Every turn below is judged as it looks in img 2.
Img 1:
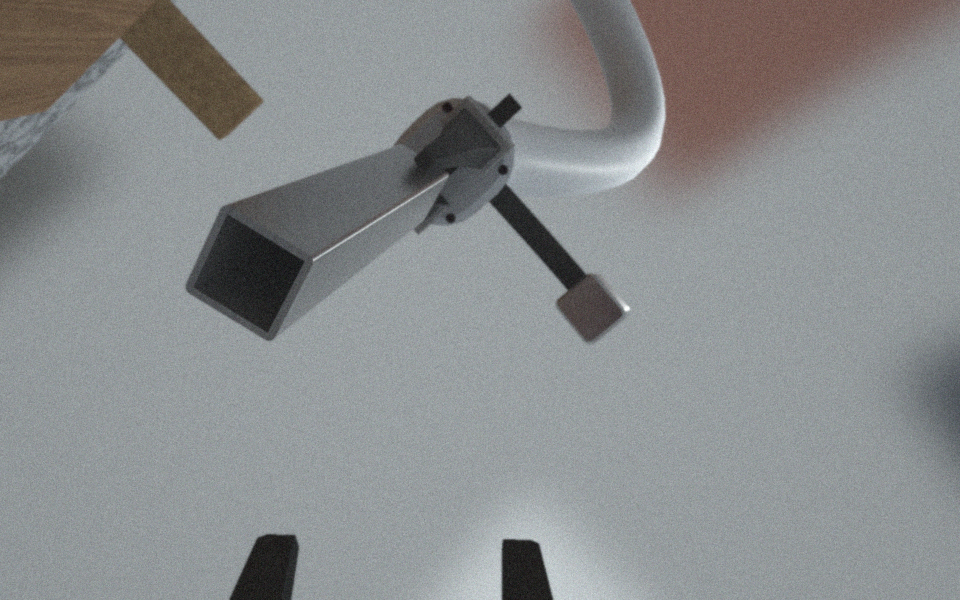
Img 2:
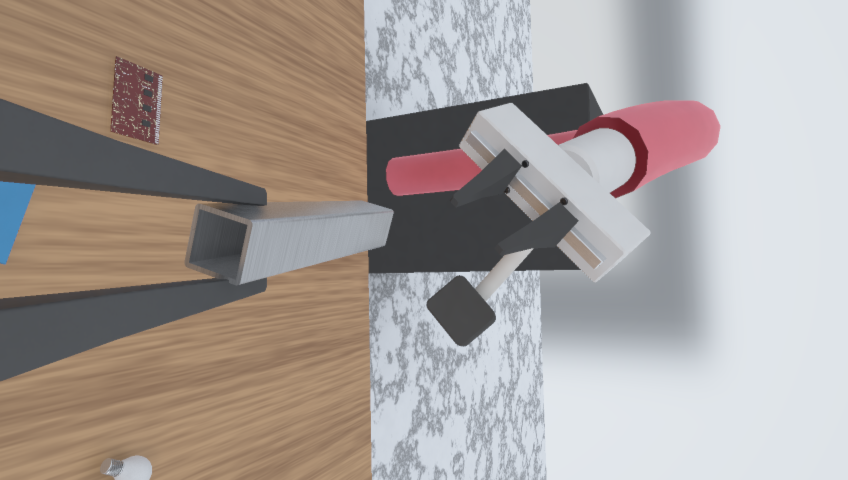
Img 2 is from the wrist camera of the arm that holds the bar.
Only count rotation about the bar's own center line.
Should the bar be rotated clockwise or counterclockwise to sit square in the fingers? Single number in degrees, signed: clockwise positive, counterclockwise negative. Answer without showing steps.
-17
